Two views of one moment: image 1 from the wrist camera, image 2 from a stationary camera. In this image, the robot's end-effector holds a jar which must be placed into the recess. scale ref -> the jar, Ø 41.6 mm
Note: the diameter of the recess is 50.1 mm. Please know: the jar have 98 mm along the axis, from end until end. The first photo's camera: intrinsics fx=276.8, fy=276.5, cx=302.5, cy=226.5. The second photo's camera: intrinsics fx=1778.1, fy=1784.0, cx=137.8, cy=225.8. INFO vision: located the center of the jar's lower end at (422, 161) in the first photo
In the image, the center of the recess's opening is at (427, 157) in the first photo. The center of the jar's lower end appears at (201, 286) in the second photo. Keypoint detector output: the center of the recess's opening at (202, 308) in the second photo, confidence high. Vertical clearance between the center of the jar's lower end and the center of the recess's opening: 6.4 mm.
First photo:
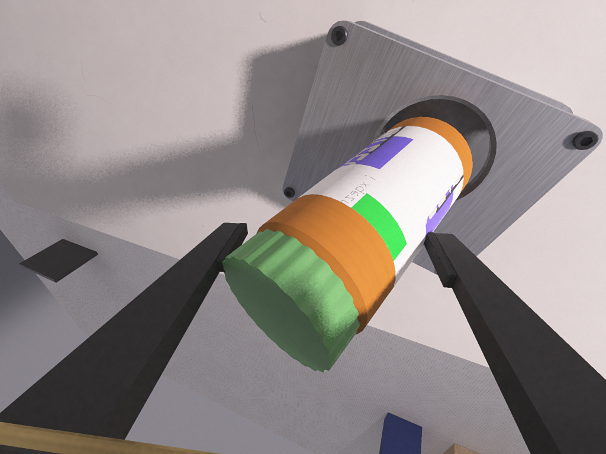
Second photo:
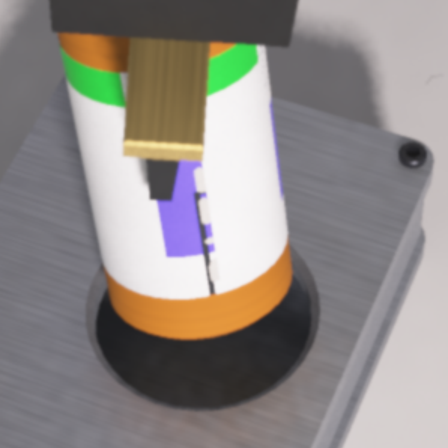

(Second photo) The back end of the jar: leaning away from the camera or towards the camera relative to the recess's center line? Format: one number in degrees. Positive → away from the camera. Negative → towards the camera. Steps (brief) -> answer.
Leading end at (201, 286)
30 mm back along its center line: (183, 176)
If it were straight, that would be at (196, 207)
The difference has a component of 36.4 px away from the camera
At about 3.74 px/mm, that's 36.4 / 3.74 = 9.7 mm
Its back end leans asin(9.7 / 30) = 19° that way, so its leading end points towards the camera
So: 19
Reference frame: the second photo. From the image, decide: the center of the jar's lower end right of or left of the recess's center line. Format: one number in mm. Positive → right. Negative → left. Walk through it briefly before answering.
Leading end at (201, 286), recess at (202, 308)
Gap along the axis ≈ 6.4 mm
Pushed straight in, it lands at (202, 301)
Its miss has a component of 0.7 px right
Scale that way ≈ 4.38 px/mm
Offset = 0.7 / 4.38 = 0.2 mm
So: 0.2
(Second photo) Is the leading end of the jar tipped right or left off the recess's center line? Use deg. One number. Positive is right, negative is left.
4
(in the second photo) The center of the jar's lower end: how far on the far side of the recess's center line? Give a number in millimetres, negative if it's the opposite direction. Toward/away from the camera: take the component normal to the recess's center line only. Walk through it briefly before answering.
The second photo: leading end at (201, 286), recess at (202, 308)
The first photo: leading end at (422, 161), recess at (427, 157)
Let g be the gap along the axis, d the offset away from the second photo's camera, and s the offset to the right in the second photo
s ≈ 0.2 mm
In the second photo it looks 5.1 mm out along the axis: 0.55 g + 0.84 d = 5.1
In the first photo it looks -1.9 mm across the axis (right is positive): -1.0 d - 0.01 s = -1.9
Solving: g = 6.4 mm, d = 1.9 mm
So: 1.9
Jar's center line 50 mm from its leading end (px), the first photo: (364, 220)
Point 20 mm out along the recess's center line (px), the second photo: (198, 258)
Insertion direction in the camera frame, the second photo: [0.07, 0.58, 0.81]
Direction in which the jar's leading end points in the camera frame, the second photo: [0.15, 0.81, 0.57]
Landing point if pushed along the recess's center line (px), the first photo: (423, 156)
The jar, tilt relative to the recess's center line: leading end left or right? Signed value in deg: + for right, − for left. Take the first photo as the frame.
19
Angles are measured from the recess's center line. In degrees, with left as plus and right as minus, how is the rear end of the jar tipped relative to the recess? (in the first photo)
+19°
